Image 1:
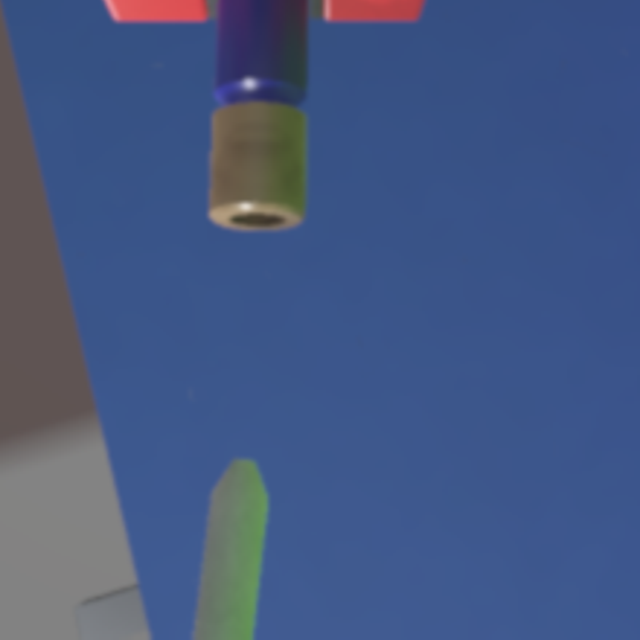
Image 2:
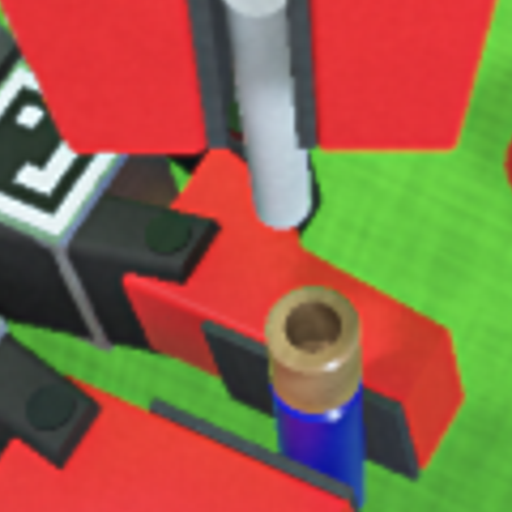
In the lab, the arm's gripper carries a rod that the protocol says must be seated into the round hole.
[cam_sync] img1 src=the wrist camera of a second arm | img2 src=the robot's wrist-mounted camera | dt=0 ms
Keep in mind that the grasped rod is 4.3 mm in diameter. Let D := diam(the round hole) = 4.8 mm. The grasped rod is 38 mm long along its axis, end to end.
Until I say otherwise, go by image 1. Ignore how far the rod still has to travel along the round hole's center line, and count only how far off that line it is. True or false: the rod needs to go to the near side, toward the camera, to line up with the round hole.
False
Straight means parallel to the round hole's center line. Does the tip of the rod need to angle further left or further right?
Further left
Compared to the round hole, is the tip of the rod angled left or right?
Right.
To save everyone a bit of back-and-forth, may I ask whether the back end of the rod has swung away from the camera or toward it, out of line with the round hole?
Away
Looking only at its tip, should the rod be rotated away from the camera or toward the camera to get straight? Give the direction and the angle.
Away from the camera, 4°
